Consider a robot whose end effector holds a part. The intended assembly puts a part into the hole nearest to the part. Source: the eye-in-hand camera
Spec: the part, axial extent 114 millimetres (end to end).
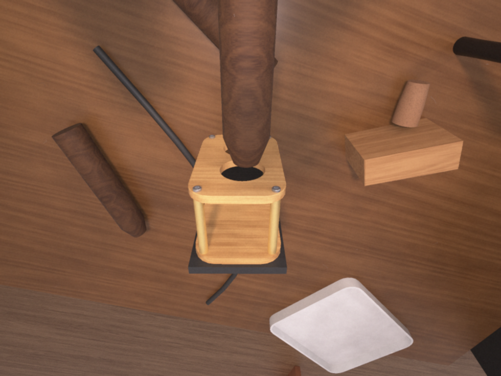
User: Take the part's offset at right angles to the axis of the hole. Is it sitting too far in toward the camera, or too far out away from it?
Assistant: Too far out away from it
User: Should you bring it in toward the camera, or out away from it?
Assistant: In toward the camera
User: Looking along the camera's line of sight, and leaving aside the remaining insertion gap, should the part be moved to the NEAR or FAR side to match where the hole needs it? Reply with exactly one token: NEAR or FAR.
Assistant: NEAR
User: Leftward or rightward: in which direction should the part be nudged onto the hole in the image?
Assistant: Leftward
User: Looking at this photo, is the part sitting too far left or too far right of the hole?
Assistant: It's sitting too far right.
